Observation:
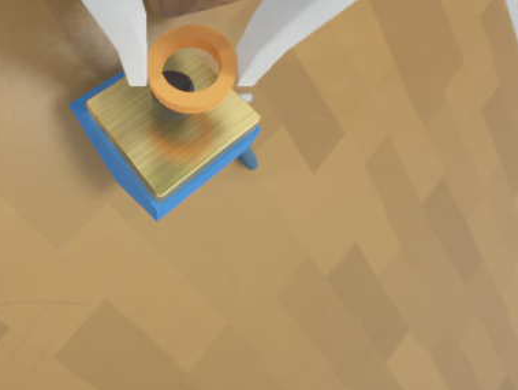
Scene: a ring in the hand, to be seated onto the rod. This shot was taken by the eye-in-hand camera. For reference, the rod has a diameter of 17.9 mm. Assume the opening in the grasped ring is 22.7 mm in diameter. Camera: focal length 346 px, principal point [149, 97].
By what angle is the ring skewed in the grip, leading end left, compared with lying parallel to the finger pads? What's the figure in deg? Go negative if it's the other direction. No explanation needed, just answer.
-5.5

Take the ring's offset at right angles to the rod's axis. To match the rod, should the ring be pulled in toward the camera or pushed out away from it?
Pulled in

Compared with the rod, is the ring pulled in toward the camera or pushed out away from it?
Pushed out

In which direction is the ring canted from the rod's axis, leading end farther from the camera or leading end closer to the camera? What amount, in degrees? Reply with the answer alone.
10.4° farther

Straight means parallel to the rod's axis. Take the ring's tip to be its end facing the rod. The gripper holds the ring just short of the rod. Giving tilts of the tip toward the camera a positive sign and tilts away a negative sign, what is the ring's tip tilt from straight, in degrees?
-10.4°
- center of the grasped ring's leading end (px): [190, 72]
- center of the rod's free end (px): [172, 85]
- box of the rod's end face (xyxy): [155, 71, 189, 100]
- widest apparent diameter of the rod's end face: 34 px
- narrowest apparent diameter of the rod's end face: 29 px
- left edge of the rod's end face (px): [155, 83]
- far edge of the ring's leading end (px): [194, 35]
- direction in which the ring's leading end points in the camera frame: [0.10, 0.34, 0.93]
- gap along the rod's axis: 5.1 mm
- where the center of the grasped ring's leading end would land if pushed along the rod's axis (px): [189, 80]
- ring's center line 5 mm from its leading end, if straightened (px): [191, 65]
